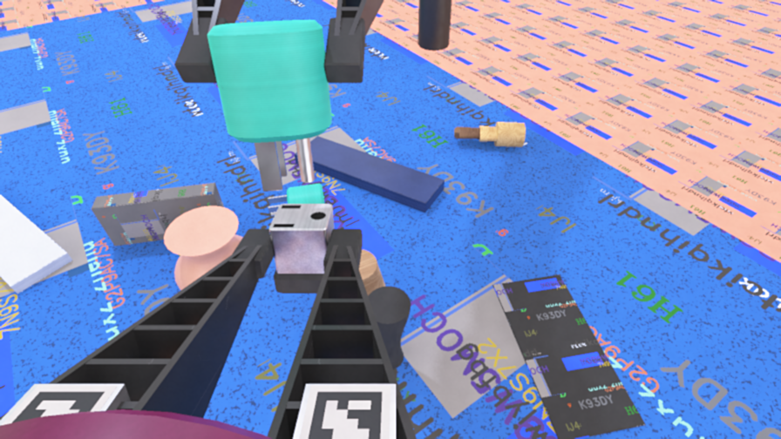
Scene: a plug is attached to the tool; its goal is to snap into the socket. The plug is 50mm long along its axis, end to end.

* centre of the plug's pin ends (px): [291, 182]
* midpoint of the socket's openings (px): [301, 215]
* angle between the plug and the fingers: 57°
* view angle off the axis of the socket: 59°
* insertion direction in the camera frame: [0.00, 0.85, 0.53]
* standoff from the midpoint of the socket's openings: 1.3 cm
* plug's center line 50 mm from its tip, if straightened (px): [269, 26]
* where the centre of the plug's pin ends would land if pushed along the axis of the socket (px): [295, 215]
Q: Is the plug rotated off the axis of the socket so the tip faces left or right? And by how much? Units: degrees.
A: right, 1°
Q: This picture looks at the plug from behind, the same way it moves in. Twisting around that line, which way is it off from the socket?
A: Counterclockwise.
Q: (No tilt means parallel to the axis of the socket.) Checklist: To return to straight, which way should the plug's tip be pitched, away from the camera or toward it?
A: The tip should be pitched 6° away from the camera.
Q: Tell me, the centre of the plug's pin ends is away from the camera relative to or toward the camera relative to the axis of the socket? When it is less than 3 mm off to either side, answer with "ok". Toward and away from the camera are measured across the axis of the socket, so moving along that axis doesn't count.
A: ok
